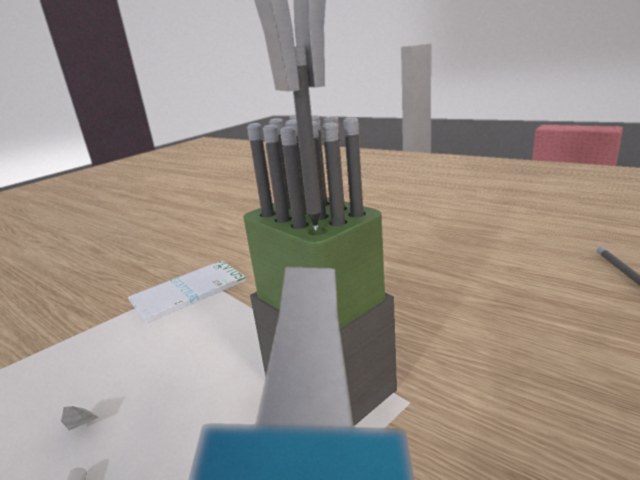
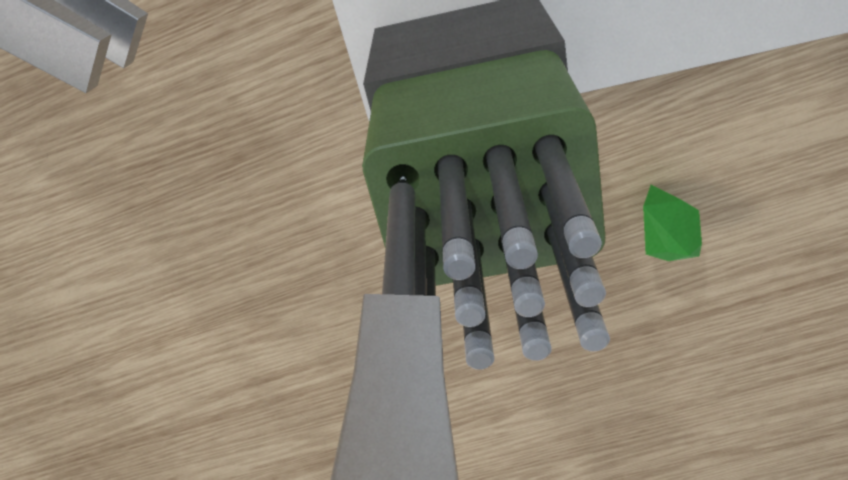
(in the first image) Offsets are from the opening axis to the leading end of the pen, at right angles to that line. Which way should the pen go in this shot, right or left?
It should go right.
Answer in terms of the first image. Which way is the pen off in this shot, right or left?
It's off to the left.
